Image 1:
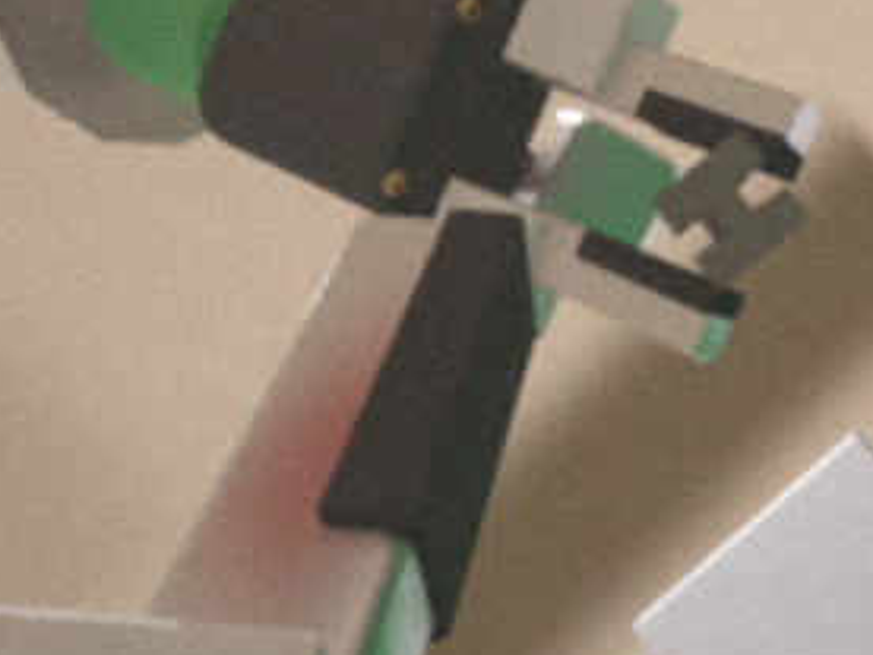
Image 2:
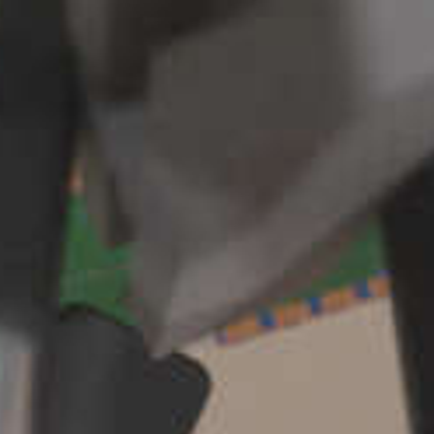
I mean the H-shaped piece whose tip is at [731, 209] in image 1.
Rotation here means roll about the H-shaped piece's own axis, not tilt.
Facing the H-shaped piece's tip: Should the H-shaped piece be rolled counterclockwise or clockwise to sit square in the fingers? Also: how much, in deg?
28° counterclockwise
